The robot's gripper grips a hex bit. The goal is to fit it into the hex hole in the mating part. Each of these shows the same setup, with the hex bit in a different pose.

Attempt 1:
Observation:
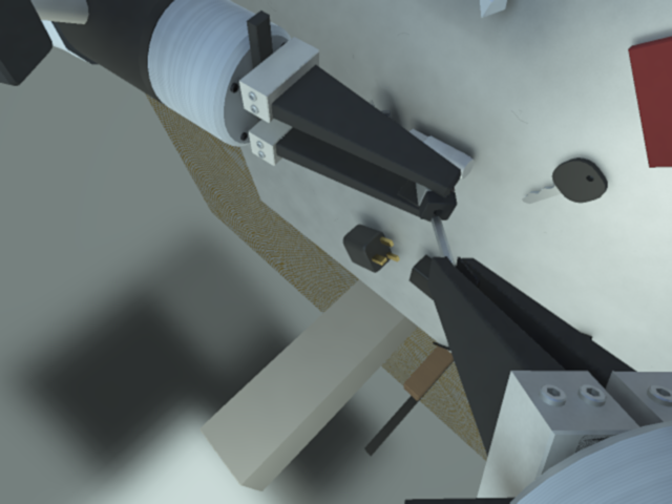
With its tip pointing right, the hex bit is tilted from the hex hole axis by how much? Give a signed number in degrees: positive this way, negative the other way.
-6.6

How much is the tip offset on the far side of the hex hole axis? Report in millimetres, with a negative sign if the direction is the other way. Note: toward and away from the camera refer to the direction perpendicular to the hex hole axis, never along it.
3.9

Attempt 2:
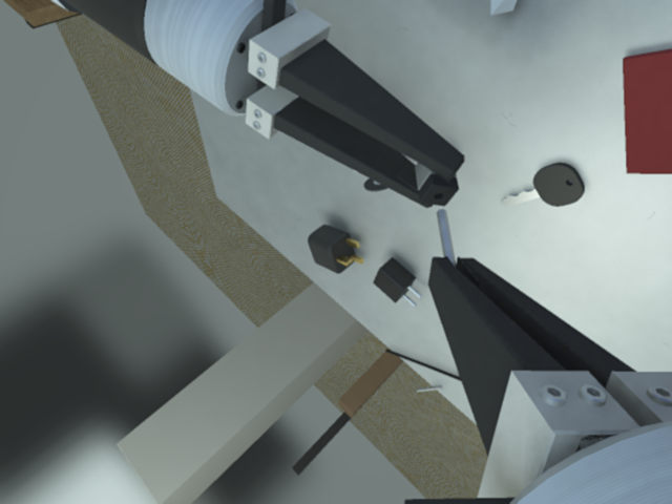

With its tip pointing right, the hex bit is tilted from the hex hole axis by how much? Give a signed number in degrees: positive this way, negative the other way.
-0.3

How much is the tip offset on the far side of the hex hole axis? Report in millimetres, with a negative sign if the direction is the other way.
0.2

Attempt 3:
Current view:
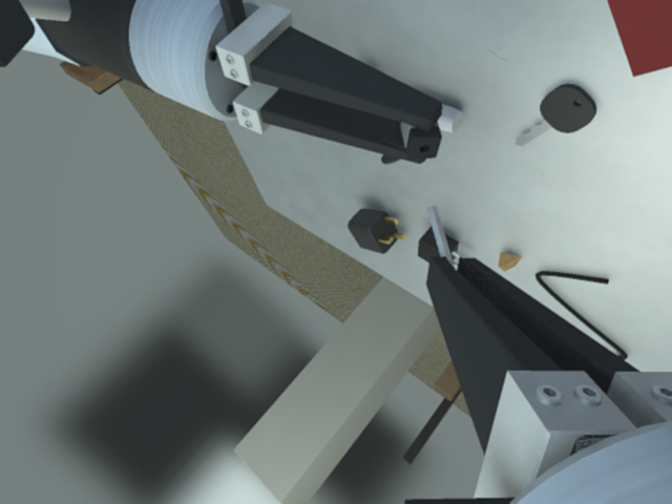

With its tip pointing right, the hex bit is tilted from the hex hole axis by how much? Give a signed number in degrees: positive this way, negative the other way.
-2.1

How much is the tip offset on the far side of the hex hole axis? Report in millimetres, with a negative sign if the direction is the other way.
7.5

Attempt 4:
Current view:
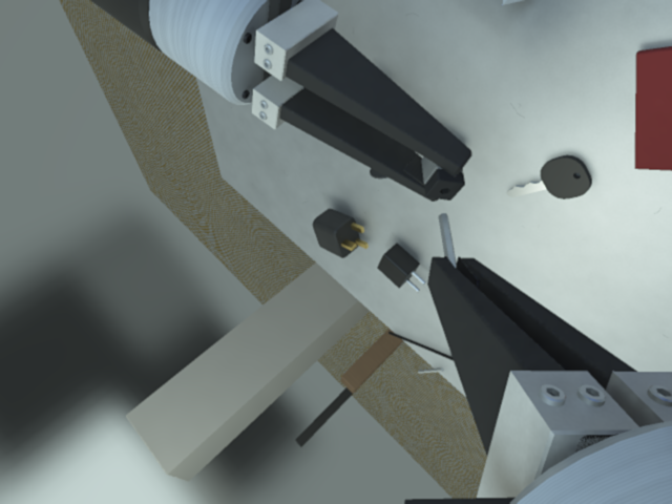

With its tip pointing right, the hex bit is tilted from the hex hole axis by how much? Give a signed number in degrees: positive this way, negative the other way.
-1.7

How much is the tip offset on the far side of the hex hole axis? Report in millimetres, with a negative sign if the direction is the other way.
3.8

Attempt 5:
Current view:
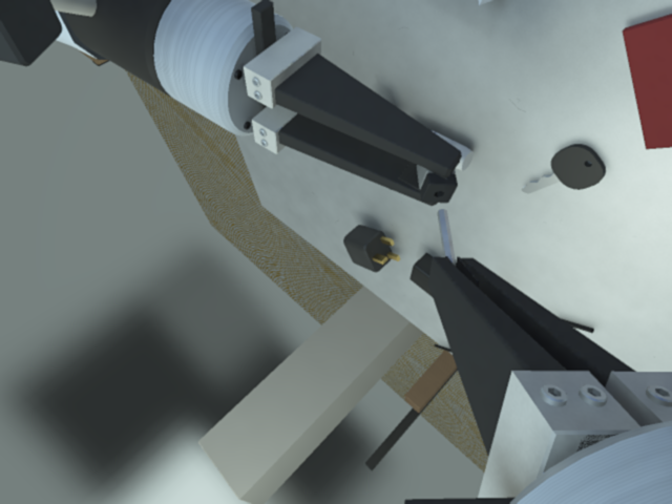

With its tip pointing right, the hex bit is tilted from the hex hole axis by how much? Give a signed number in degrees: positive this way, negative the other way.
0.0

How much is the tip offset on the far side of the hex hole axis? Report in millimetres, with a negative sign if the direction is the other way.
0.0

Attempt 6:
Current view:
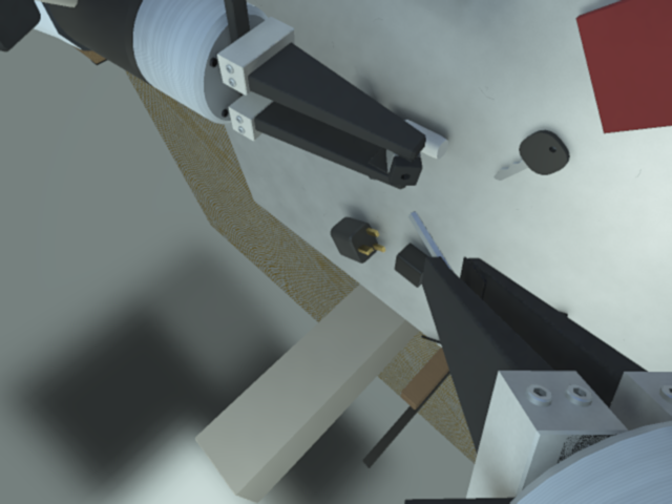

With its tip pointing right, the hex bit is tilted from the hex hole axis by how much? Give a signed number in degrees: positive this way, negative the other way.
-22.5

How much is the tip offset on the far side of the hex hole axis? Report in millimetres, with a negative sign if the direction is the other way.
-4.0

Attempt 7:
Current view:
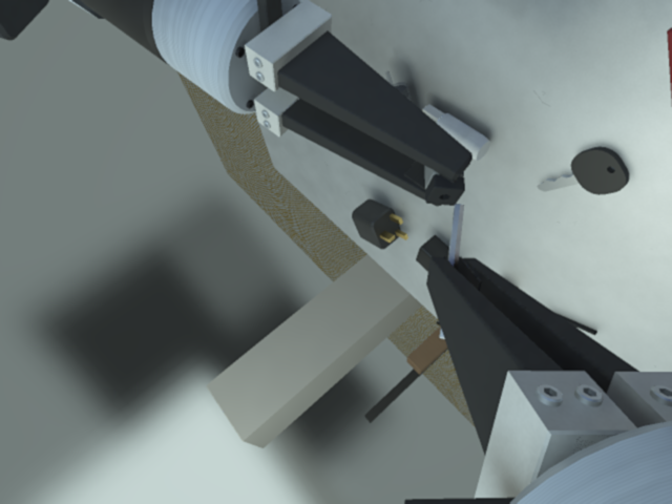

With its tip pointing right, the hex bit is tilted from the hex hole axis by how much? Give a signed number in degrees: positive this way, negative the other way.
8.5

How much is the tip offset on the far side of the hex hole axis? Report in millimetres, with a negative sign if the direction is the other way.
1.9

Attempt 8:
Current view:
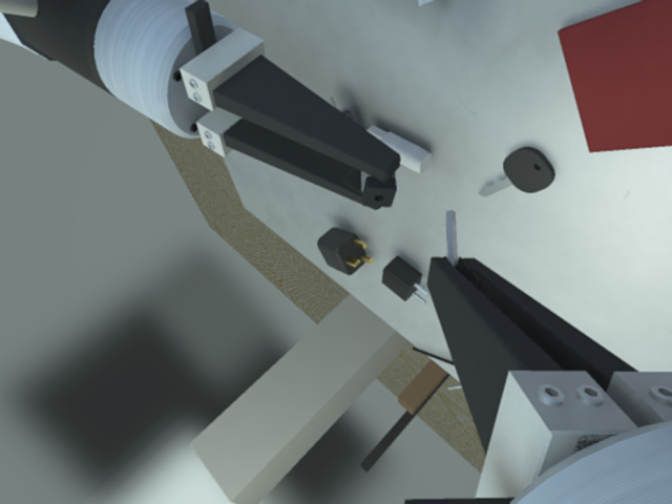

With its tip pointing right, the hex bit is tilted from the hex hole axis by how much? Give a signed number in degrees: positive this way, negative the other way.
6.2

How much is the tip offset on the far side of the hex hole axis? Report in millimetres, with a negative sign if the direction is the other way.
10.8
